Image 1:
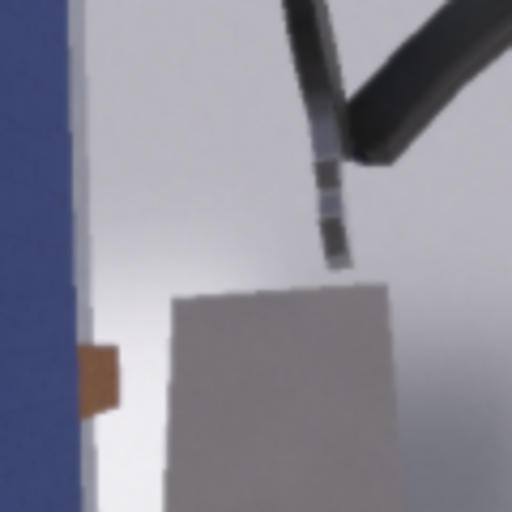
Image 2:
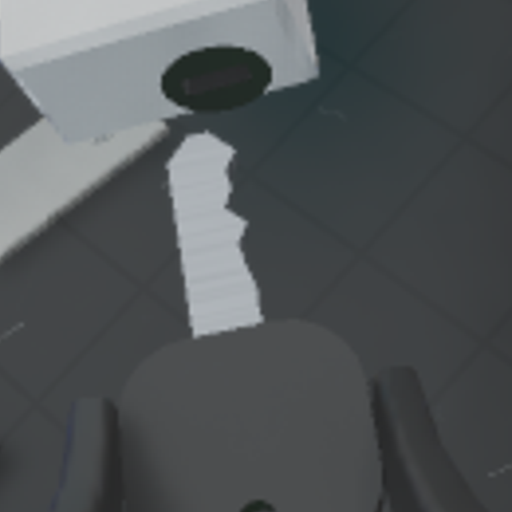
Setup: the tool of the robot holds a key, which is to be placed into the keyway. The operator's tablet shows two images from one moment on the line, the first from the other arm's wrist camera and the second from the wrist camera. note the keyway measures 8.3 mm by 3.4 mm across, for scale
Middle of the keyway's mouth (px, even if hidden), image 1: (252, 362)
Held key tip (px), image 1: (339, 262)
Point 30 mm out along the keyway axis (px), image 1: (252, 163)
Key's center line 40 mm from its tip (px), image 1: (312, 29)
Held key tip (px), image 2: (199, 140)
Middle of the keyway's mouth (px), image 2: (216, 79)
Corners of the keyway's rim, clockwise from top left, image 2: (179, 81), (245, 63), (253, 78), (188, 95)
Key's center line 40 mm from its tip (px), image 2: (254, 484)
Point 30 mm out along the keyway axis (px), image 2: (245, 301)
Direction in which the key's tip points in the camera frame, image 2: [-0.10, -0.91, 0.39]
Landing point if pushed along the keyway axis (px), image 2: (187, 39)
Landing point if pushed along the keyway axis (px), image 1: (343, 361)
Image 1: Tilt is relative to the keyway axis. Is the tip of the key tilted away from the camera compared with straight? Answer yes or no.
yes
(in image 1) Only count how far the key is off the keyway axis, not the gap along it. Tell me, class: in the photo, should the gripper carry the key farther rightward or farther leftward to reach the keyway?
It should carry it farther leftward.
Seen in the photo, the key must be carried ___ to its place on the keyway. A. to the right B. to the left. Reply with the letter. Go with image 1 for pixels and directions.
B
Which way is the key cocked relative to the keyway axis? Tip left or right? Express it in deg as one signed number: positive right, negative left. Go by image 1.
+2
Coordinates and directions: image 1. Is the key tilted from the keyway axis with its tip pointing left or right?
Right
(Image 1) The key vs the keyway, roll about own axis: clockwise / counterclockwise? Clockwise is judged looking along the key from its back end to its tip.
Clockwise
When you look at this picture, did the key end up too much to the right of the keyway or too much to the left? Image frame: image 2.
left
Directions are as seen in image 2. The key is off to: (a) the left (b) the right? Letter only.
a
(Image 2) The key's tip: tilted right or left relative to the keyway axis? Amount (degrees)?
Left, 2 degrees
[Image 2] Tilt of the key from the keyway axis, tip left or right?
Left
